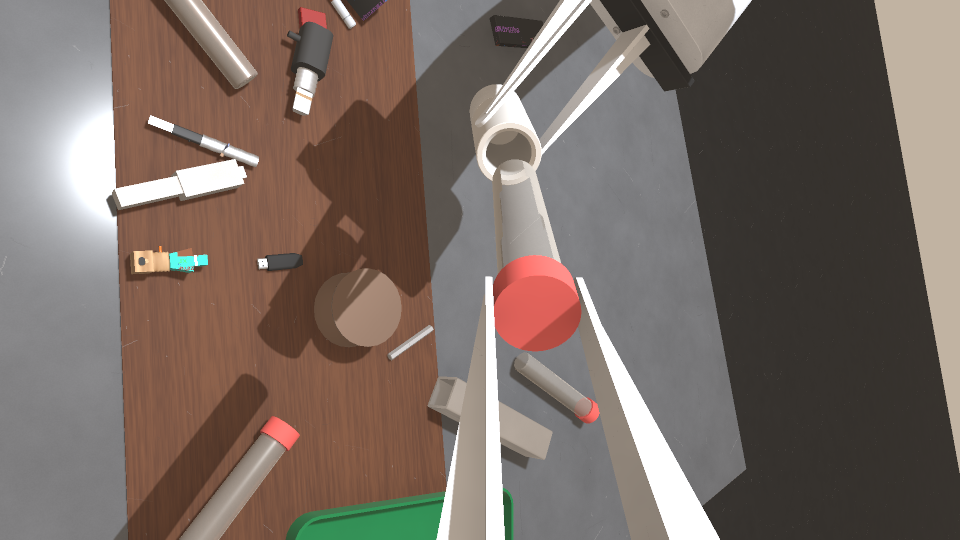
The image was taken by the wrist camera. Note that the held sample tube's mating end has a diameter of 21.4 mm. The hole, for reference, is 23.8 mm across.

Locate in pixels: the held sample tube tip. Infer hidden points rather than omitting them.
[514, 180]
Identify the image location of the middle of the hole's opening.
[509, 154]
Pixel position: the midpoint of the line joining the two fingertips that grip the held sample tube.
[532, 286]
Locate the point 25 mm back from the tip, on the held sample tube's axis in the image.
[517, 198]
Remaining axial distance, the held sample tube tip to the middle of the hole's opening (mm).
28.1 mm
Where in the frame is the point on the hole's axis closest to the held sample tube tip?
[515, 173]
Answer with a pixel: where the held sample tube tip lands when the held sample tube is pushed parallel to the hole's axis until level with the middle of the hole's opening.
[508, 161]
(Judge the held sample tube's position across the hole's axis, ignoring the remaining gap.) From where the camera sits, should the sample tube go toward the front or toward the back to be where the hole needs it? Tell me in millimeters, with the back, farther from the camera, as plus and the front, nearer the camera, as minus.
-3.3 mm
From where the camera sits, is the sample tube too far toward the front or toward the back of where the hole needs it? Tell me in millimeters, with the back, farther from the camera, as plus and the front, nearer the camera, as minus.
+3.3 mm
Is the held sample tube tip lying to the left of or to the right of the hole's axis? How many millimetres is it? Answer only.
1.2 mm left
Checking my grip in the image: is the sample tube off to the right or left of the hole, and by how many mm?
Left, 1.2 mm
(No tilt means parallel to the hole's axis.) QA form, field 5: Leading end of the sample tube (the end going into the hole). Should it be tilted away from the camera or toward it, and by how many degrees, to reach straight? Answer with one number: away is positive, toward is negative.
-3°
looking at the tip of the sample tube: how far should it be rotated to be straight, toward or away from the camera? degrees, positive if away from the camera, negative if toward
-3°
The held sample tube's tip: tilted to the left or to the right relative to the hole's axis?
Right
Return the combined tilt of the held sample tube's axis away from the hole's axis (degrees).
4
